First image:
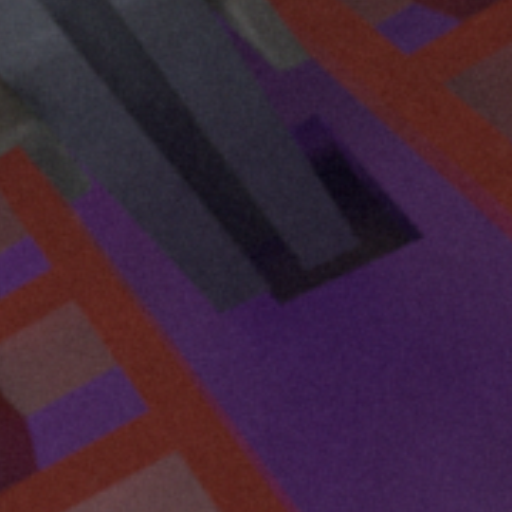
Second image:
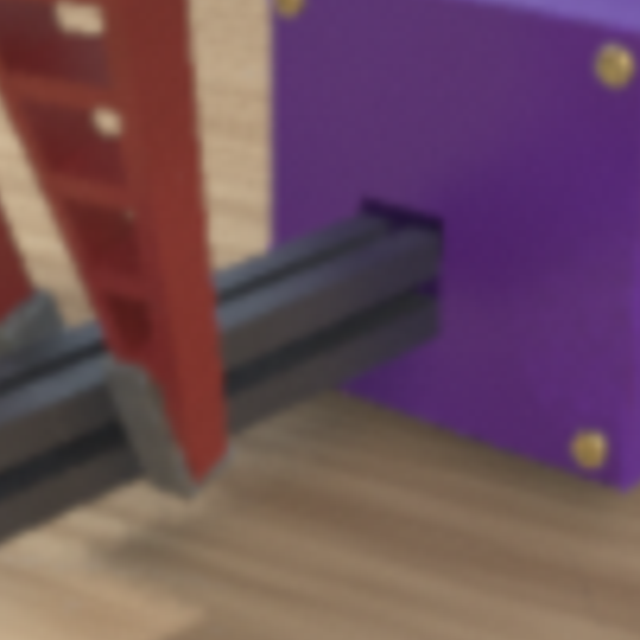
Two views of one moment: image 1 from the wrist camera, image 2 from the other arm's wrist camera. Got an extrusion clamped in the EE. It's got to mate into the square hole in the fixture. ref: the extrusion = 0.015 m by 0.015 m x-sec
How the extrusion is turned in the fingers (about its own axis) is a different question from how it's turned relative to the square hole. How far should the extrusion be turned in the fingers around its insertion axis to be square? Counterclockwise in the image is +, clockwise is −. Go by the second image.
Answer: 3°
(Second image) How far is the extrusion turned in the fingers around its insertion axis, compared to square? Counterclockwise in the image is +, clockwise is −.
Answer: -3°
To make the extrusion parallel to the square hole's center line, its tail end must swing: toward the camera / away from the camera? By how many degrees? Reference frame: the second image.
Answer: 0°
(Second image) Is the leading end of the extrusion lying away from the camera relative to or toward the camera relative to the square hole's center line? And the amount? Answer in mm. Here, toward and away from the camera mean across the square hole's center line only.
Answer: toward, 5 mm
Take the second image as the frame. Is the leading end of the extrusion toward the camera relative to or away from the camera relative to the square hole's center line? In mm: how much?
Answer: toward, 5 mm
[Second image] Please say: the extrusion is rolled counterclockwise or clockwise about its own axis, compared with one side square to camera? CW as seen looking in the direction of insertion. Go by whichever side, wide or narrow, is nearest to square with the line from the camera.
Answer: clockwise
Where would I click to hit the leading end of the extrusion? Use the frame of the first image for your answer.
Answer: [239, 216]
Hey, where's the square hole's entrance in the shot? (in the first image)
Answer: [299, 207]
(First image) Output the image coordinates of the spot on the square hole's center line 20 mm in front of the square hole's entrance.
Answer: [258, 148]
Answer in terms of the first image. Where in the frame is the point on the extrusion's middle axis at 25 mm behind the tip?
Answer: [180, 140]
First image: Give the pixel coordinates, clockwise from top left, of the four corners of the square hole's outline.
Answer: [185, 181], [318, 113], [424, 236], [279, 305]
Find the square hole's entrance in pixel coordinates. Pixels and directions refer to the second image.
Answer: [399, 256]
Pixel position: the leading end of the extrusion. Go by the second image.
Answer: [399, 274]
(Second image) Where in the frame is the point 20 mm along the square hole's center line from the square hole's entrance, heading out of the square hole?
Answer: [312, 293]
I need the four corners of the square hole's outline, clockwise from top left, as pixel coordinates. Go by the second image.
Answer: [359, 194], [443, 217], [439, 318], [357, 292]
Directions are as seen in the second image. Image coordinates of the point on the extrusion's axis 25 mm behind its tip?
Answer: [285, 324]
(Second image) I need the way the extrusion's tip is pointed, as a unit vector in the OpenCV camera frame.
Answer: [0.73, -0.26, 0.63]
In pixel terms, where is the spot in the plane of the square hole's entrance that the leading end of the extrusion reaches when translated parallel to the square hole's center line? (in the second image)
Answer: [429, 261]
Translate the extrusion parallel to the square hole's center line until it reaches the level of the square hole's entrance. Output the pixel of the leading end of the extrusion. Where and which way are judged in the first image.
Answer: [254, 236]
